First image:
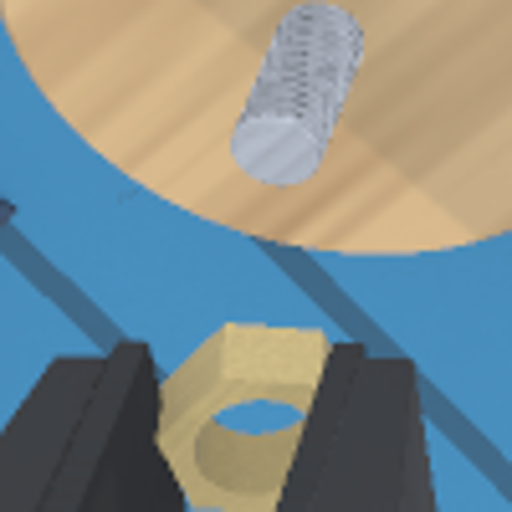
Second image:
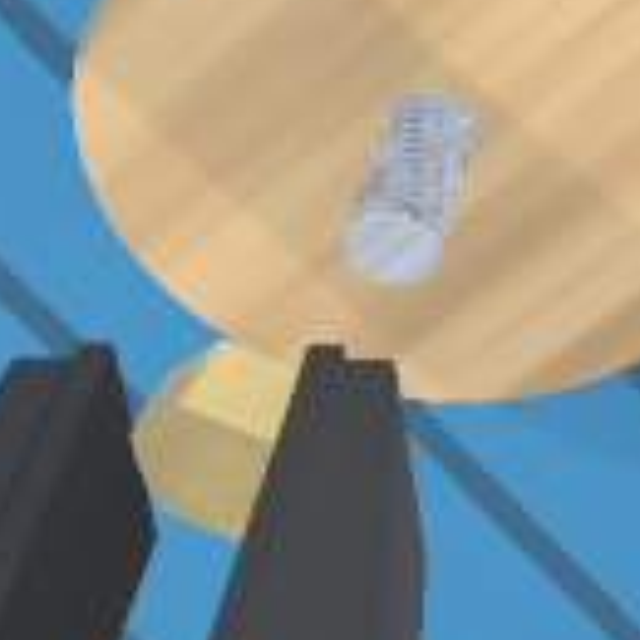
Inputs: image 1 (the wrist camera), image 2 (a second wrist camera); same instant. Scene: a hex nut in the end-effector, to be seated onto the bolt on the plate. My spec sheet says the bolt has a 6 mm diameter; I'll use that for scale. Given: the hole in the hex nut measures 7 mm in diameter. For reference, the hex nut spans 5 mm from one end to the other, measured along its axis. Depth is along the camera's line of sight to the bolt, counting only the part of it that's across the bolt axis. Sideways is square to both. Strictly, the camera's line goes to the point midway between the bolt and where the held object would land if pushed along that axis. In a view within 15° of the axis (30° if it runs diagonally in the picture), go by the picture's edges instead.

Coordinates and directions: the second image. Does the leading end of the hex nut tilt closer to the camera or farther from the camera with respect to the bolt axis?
Closer
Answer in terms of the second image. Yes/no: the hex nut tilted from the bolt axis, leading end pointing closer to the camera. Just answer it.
Yes
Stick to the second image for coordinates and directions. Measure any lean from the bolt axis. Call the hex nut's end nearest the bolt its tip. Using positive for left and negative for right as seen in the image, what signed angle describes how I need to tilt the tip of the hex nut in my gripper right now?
12°
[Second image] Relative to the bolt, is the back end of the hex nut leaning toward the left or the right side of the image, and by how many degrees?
Toward the left side, 12 degrees
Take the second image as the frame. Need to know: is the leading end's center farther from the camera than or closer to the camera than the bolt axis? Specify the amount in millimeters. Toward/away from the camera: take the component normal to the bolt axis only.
Closer, 2 mm
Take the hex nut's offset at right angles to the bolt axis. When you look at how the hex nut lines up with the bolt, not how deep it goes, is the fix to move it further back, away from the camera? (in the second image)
Yes
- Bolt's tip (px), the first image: (275,152)
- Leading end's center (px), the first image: (260,388)
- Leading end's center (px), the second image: (262,407)
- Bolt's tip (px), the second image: (390,251)
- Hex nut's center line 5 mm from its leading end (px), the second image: (218,476)
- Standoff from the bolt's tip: 17 mm
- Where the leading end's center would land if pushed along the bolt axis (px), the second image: (333,204)
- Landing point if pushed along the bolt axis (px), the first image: (330,198)
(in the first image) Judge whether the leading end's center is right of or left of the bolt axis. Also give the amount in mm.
Right, 4 mm
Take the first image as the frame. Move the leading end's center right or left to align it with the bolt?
Left
